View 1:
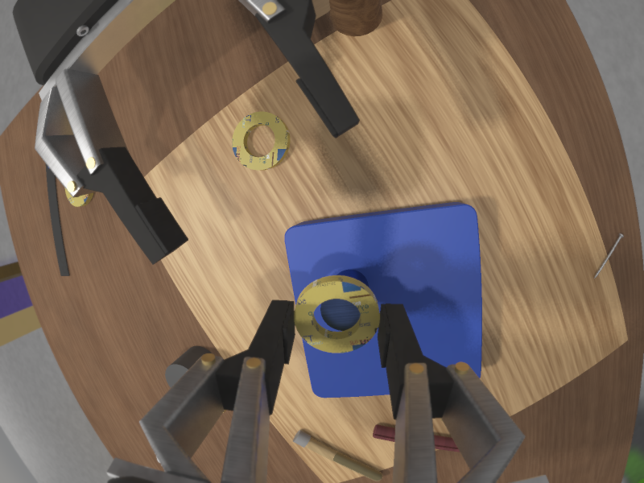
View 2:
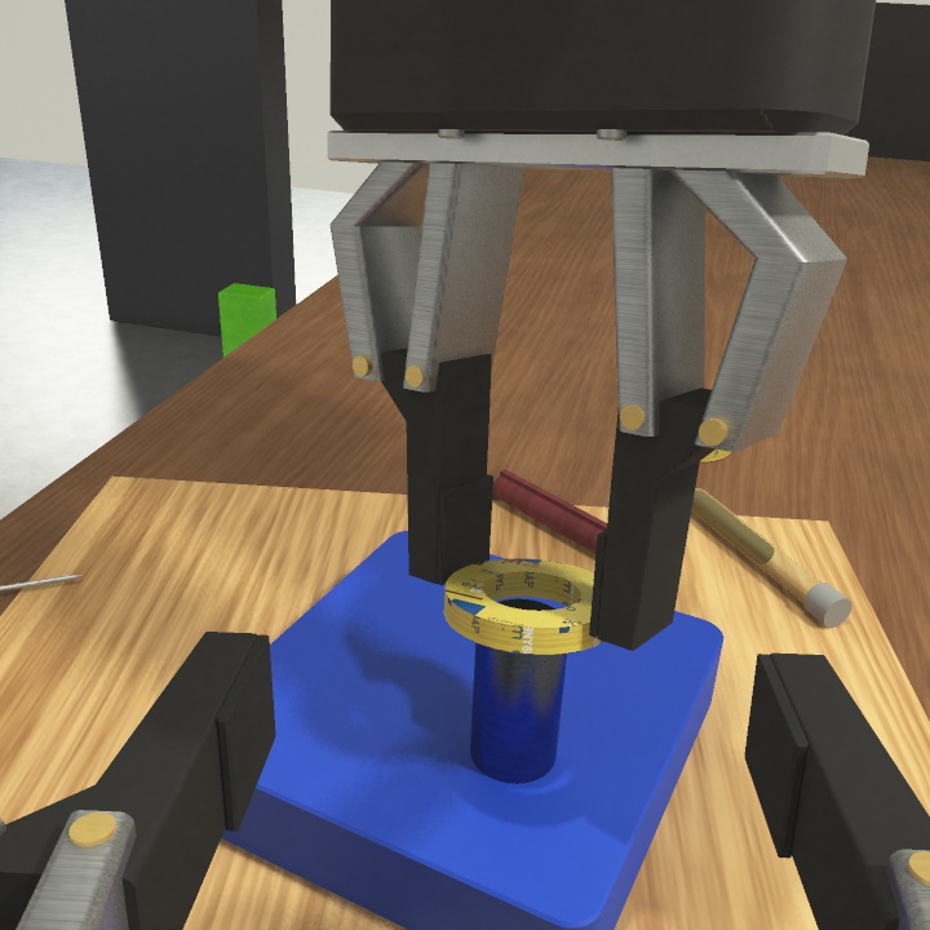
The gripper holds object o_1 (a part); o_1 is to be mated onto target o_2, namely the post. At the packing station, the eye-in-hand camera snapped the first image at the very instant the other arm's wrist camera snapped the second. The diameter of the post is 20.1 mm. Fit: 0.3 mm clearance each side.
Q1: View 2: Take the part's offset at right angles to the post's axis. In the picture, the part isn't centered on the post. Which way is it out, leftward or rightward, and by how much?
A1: Rightward, 1 mm
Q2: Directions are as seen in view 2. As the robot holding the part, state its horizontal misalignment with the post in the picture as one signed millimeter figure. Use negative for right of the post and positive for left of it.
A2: -1 mm
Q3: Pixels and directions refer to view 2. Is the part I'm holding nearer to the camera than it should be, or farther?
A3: It's nearer than it should be.
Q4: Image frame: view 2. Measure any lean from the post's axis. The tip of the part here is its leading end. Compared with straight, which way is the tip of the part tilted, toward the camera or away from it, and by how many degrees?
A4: Toward the camera, 12°
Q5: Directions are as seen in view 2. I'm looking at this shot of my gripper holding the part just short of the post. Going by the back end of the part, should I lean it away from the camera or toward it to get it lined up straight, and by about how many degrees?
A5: Toward the camera, 12°
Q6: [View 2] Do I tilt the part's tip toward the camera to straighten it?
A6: No.
